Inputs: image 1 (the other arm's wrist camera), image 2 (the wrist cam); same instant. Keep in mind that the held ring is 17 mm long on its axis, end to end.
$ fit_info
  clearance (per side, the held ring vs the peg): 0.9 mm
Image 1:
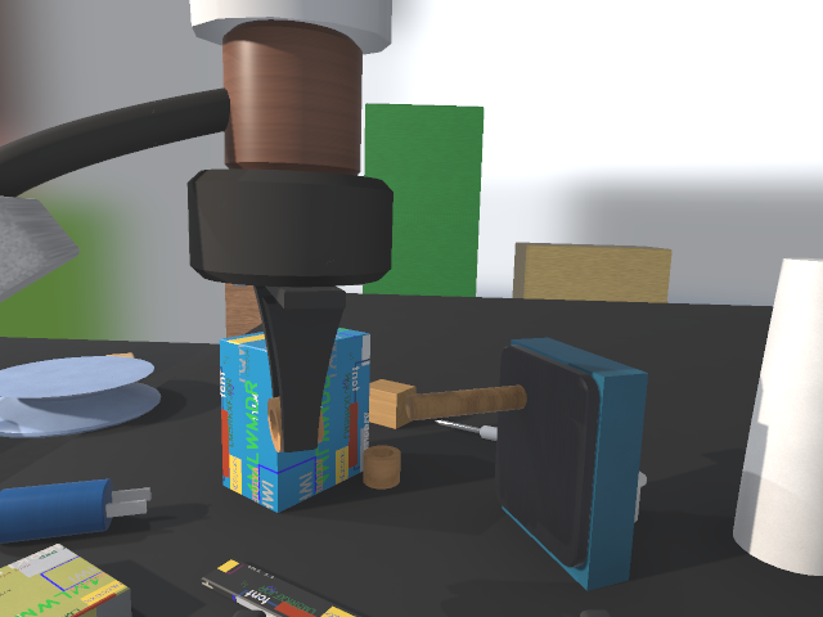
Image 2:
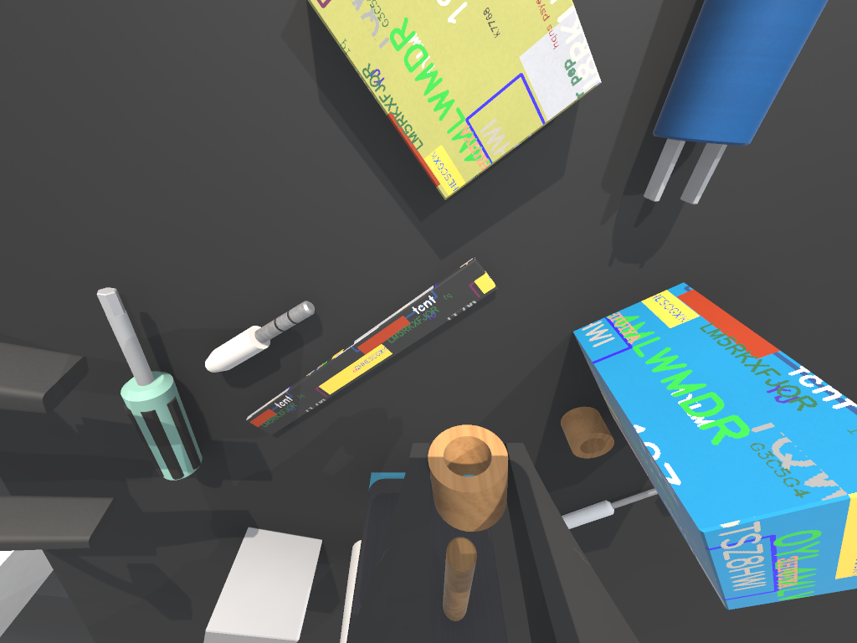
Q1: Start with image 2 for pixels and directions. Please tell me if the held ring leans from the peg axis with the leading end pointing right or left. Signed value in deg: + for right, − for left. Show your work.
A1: Leading end at [469, 494]
10 mm back along its center line: [468, 472]
If it were straight, that would be at [472, 475]
The difference has a component of 4.2 px left
At about 3.65 px/mm, that's 4.2 / 3.65 = 1.2 mm
Its back end leans asin(1.2 / 10) = 7° that way, so its leading end points right
Final answer: +7

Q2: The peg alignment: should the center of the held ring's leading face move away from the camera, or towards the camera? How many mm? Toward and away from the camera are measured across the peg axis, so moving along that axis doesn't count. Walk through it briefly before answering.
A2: Image 2: leading end at [469, 494], peg at [461, 552]
Image 1: leading end at [316, 416], peg at [409, 407]
Let g be the gap along the axis, d the offset away from image 2's camera, and s the offset to the right in image 2
s ≈ 0.1 mm
In image 2 it looks 14.5 mm out along the axis: 0.36 g + 0.93 d = 14.5
In image 1 it looks 38.4 mm out along the axis: 0.94 g + 0.18 d + 0.28 s = 38.4
Solving: g = 40.9 mm, d = -0.2 mm
Final answer: Away, 0.2 mm

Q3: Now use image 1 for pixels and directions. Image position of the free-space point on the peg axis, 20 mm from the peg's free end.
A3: [365, 412]

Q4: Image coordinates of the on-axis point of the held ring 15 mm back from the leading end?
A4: [279, 424]

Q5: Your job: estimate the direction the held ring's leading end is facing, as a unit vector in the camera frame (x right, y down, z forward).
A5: [0.89, -0.13, 0.44]

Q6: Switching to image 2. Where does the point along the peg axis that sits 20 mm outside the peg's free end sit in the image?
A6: [465, 526]

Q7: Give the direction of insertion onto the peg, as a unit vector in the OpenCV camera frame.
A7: [0.00, 0.83, 0.56]

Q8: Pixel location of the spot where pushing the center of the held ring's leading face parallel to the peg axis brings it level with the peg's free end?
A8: [461, 553]

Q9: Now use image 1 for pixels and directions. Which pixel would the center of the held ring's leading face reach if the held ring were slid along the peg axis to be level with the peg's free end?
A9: [409, 407]
